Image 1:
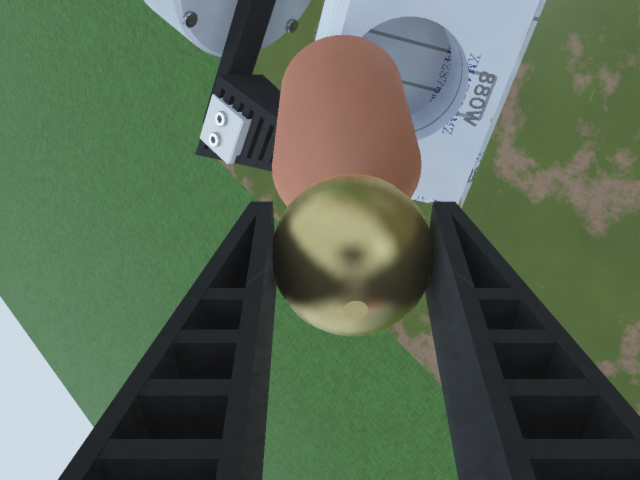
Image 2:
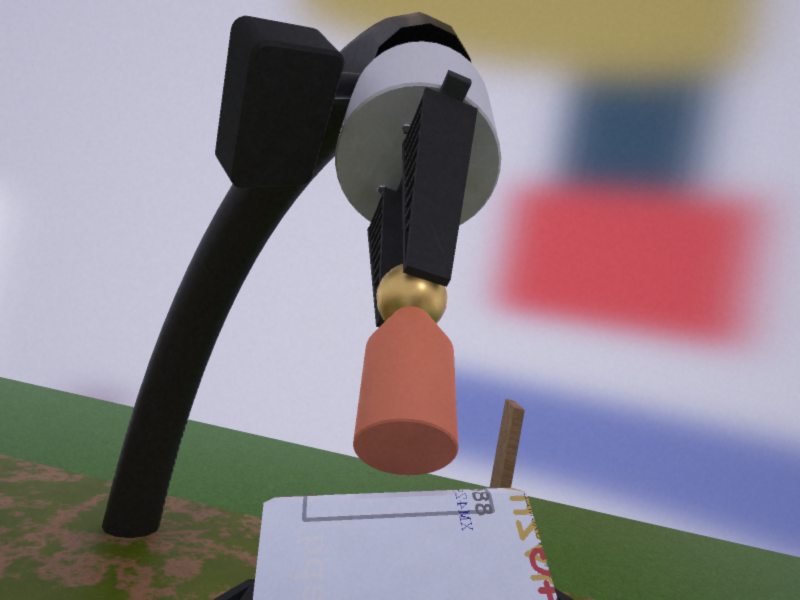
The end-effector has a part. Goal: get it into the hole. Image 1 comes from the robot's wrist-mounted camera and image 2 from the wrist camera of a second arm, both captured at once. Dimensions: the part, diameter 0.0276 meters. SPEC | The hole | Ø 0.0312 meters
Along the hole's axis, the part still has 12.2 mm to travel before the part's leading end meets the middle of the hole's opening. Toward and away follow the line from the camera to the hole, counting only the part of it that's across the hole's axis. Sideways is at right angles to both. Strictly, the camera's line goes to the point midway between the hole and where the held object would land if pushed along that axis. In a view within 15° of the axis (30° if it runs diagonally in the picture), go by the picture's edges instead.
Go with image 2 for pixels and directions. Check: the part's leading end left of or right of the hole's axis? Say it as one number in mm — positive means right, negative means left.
5.6

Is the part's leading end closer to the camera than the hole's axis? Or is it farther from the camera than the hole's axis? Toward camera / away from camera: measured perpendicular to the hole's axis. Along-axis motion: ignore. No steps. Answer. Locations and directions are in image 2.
Closer

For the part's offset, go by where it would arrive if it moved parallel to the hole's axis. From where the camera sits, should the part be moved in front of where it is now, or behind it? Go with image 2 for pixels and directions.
behind

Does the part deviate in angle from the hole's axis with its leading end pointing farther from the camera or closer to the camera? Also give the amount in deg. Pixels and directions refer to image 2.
Closer, 1°

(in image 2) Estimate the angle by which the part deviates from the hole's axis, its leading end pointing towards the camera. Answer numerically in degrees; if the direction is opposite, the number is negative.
1
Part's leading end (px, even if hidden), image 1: (341, 94)
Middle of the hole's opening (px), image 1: (405, 82)
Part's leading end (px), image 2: (405, 450)
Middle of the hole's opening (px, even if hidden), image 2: (391, 524)
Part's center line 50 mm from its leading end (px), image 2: (411, 315)
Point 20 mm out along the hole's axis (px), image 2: (385, 455)
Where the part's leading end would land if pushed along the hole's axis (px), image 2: (410, 495)
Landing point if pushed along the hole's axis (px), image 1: (338, 79)

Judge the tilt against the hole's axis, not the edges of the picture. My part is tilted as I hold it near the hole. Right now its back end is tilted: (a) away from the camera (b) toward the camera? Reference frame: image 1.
a

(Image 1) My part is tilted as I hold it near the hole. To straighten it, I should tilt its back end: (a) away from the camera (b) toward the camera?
b

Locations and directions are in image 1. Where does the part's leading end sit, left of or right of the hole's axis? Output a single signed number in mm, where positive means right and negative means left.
-14.6

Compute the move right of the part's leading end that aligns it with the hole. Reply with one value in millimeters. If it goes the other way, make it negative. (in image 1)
14.6
